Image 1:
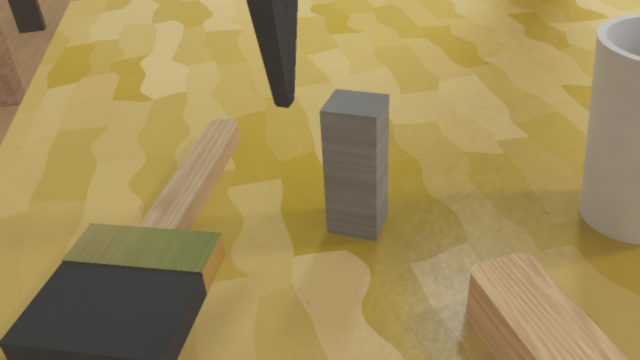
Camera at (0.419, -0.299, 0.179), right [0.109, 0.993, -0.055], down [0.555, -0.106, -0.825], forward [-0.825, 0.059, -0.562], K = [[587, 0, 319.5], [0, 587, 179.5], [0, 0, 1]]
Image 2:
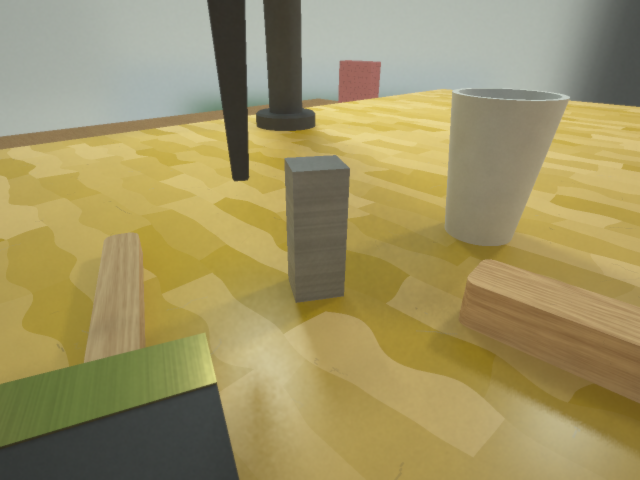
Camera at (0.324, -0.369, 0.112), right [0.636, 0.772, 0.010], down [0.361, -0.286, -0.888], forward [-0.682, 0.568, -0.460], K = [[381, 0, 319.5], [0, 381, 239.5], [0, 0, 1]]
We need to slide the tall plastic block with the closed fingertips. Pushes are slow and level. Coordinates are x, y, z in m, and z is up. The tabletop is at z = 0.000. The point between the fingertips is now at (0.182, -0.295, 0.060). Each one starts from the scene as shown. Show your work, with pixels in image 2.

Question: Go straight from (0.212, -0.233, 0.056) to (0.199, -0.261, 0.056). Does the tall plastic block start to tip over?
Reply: Center of mass: (315, 230)
Path: (390, 178) to (326, 183)
The push is 0.056 m up, and the edge of the base is 0.012 m past the center of mass.
Tipping takes table friction over about 0.2, and most tables have more.
Answer: Yes.

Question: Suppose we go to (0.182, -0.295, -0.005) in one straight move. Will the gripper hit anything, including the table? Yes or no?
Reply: Path of the gripper's tip: (240, 179) to (251, 304)
Height above the table: 0.060 m to -0.005 m
After 0.061 m, a finger hits the table at (245, 296).
Answer: Yes
